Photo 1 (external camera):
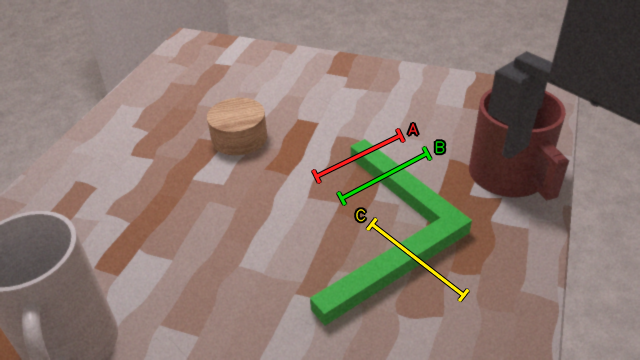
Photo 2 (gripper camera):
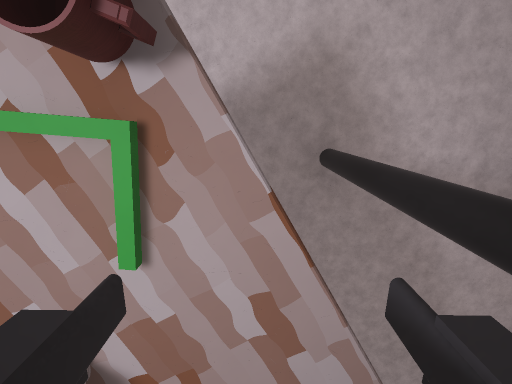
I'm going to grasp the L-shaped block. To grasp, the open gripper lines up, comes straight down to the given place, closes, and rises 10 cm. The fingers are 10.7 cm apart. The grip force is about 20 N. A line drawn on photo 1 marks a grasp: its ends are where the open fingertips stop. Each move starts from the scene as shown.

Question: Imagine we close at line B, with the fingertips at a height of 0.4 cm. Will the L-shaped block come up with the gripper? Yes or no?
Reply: Yes

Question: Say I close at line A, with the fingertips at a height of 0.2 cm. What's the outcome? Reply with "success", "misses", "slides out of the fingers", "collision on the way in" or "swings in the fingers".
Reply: success
